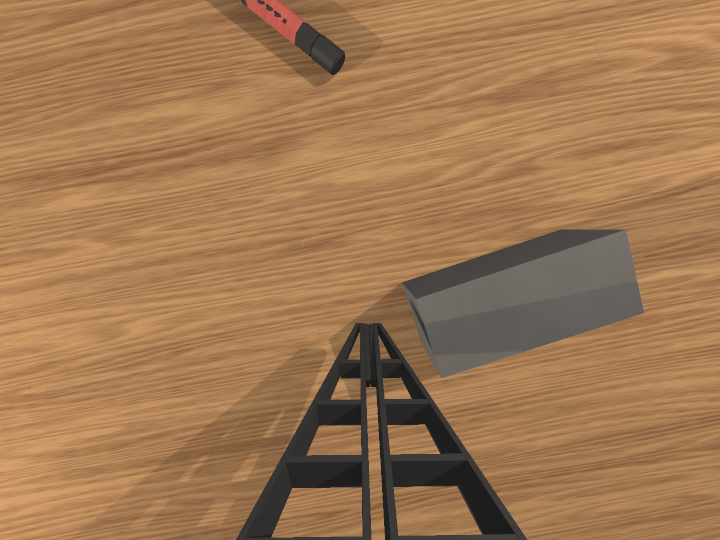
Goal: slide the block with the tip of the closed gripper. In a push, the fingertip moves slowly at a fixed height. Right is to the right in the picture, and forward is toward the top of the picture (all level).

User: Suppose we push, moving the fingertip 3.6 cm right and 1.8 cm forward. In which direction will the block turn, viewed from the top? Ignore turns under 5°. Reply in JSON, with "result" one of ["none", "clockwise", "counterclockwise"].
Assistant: {"result": "clockwise"}
